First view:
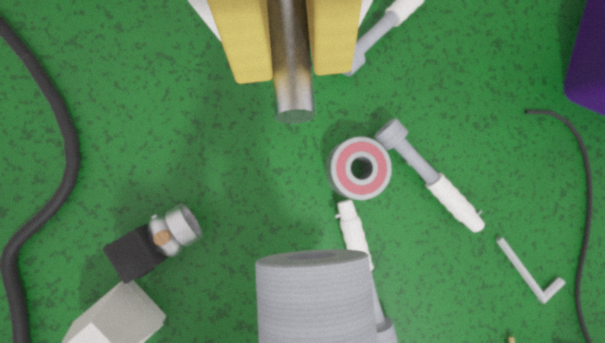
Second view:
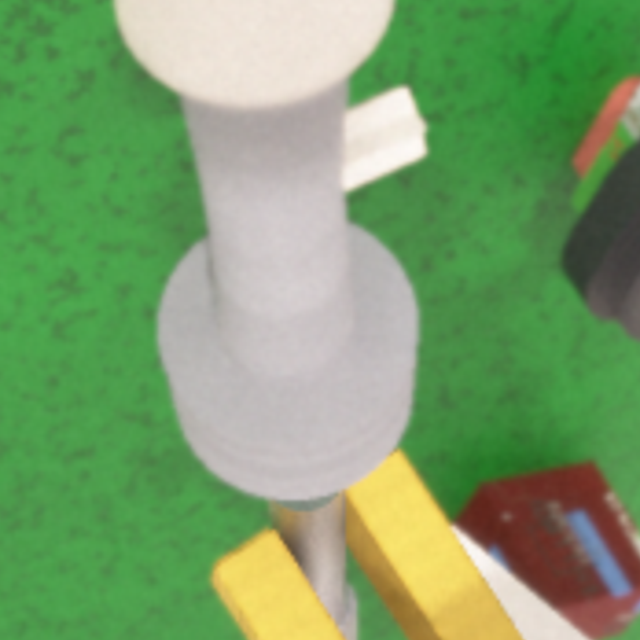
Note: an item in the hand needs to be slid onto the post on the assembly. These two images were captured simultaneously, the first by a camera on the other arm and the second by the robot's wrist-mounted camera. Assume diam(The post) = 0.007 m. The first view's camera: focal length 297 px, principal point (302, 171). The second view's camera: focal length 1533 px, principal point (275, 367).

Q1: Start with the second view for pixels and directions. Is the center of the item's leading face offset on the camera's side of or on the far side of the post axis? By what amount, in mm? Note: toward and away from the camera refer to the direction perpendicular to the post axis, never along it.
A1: 2 mm to the camera's side
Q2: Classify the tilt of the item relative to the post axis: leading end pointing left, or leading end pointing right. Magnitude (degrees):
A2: 0°
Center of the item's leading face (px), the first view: (311, 255)
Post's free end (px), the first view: (295, 116)
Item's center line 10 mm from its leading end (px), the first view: (316, 325)
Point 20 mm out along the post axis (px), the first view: (304, 237)
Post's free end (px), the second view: (303, 473)
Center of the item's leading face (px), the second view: (293, 389)
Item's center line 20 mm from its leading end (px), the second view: (280, 259)
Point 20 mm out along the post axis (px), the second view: (295, 382)
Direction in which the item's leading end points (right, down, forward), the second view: [0.05, 0.41, 0.91]
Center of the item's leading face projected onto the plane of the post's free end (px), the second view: (303, 492)
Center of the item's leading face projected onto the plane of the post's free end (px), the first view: (300, 113)
